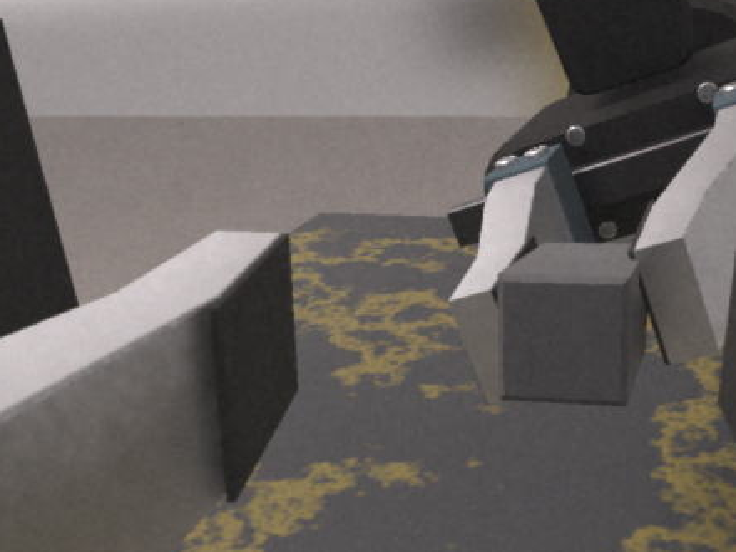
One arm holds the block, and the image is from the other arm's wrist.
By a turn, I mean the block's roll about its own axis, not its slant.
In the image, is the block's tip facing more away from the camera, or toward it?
Toward
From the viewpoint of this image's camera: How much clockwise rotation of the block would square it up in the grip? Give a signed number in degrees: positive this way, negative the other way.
-17
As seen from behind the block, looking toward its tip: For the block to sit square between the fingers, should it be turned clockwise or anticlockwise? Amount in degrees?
17 degrees clockwise
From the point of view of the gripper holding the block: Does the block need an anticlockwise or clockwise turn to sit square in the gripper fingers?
Clockwise
